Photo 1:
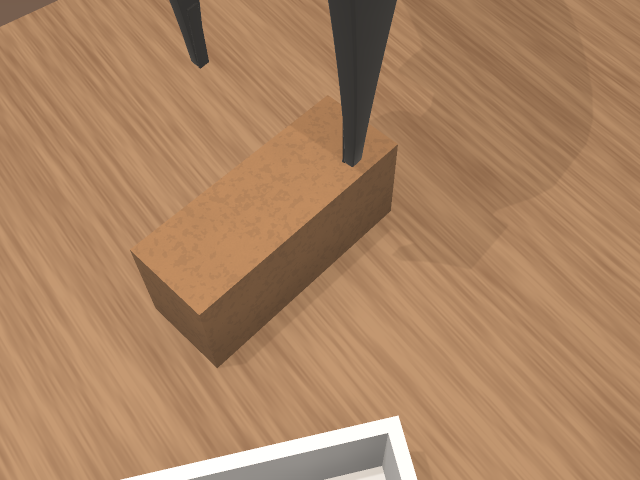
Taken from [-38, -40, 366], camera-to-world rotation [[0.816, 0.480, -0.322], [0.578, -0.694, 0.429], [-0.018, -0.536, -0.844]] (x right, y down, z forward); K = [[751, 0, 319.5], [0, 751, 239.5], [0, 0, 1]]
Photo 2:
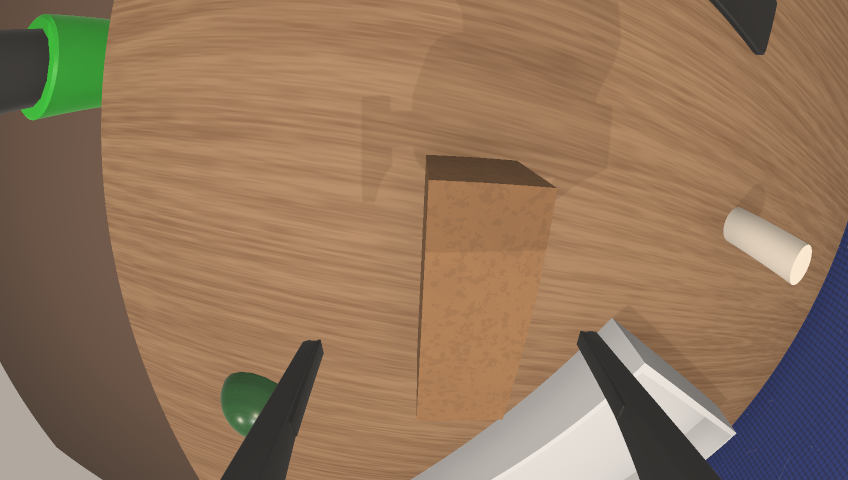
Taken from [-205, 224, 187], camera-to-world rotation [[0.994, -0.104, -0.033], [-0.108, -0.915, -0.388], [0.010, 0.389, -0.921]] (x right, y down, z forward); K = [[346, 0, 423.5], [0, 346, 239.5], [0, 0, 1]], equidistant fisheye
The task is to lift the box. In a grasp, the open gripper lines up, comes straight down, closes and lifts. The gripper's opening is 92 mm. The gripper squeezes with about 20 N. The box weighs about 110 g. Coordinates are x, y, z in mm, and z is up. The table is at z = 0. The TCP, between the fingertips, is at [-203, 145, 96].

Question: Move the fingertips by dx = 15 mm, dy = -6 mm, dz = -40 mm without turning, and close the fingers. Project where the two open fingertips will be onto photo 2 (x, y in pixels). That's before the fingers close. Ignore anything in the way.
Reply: [378, 298] and [574, 291]

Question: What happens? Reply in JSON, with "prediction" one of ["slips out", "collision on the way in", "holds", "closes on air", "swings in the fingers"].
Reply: {"prediction": "holds"}
